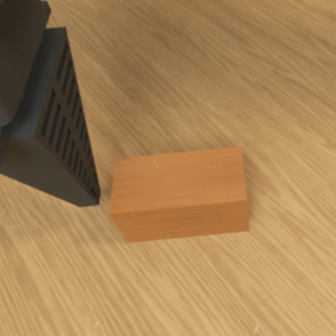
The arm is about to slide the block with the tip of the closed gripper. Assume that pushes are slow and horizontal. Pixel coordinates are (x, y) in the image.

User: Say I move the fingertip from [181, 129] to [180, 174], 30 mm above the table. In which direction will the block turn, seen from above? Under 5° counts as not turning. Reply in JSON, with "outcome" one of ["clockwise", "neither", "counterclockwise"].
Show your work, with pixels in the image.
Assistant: In the image, it goes mostly down.
The center of mass is at [184, 195]. Projected to the push's height, it's at [180, 185].
The push's line passes through the center of mass.
Pushing down, through the center of mass, slides it with almost no turn.
Answer: {"outcome": "neither"}
